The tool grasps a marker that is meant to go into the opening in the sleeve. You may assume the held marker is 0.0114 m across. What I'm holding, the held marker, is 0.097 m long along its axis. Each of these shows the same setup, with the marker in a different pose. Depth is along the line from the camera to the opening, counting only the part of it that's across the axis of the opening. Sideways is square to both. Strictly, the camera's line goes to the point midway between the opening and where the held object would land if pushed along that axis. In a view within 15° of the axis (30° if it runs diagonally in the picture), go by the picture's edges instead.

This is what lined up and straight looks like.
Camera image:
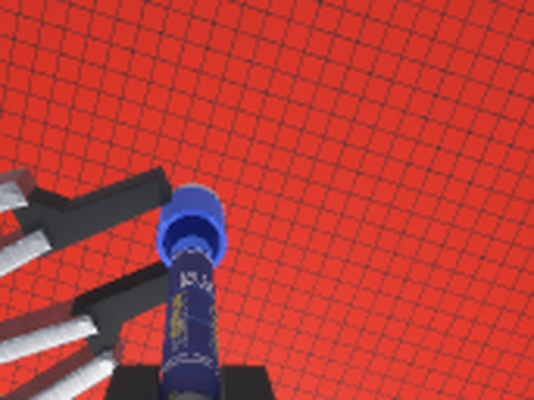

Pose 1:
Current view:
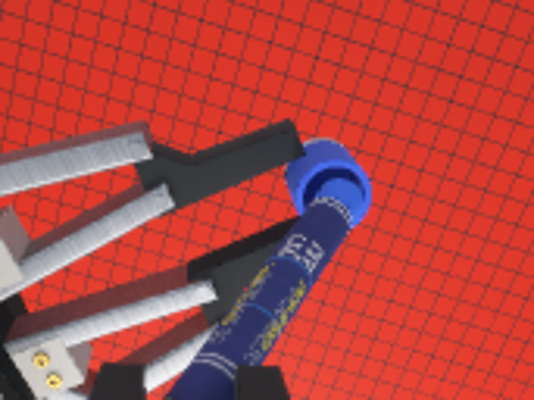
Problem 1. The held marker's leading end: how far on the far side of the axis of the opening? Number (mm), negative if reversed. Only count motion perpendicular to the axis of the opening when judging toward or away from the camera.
-2.9
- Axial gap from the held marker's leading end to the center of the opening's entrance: 11.9 mm

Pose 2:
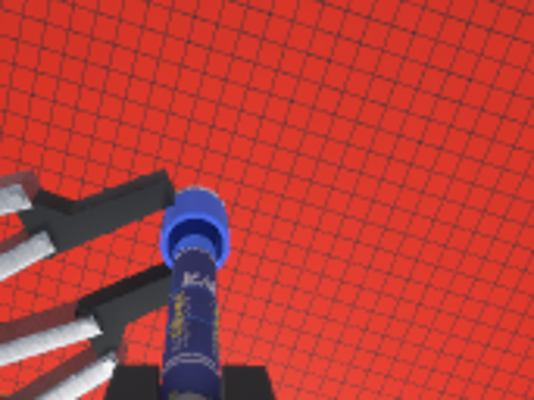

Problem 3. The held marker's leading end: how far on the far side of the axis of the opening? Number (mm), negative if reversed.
-1.6

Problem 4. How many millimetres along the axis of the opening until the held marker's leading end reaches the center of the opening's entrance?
Can't tell exactly from this far: roughly 0 to 19 mm. A closer look would help.

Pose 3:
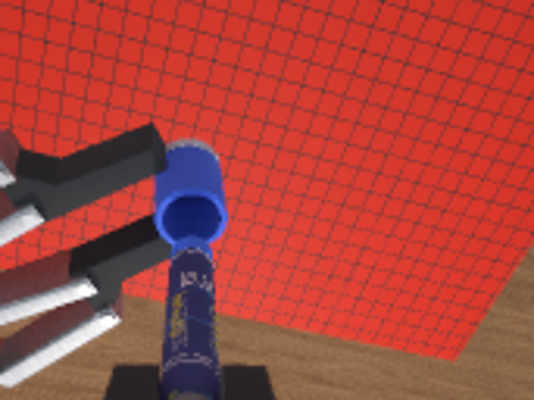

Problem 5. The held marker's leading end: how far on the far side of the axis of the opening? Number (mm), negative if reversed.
4.8
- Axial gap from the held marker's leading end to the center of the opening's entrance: 9.2 mm

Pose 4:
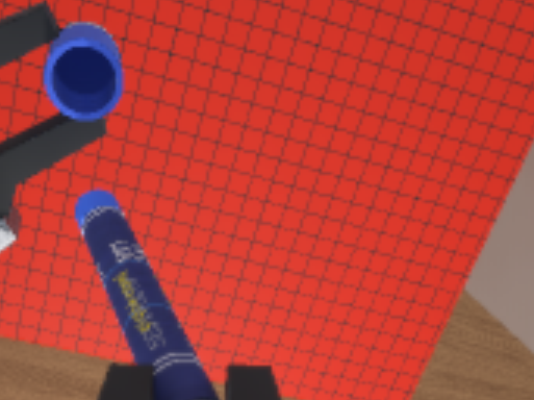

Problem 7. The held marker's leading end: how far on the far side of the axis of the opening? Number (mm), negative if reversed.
27.3

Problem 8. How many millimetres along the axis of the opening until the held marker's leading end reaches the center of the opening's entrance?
Can't tell exactly when looking along the axis: roughly 4 to 24 mm. A side view would settle it.
